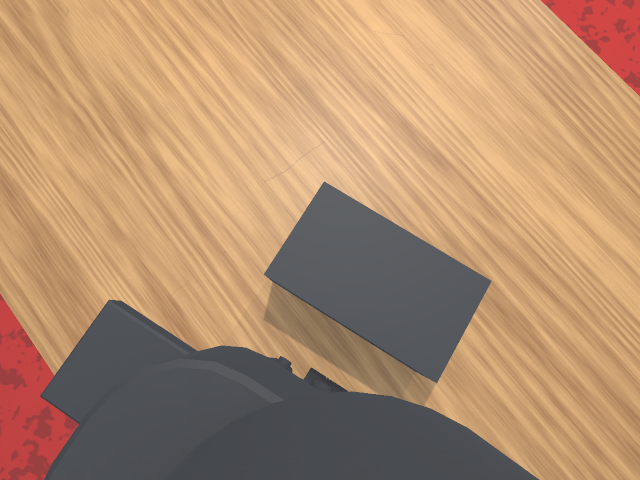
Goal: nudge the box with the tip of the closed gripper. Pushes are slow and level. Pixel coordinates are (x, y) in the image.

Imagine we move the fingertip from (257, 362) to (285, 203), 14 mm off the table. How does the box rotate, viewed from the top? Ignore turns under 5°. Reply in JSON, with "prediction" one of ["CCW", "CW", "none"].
{"prediction": "CW"}
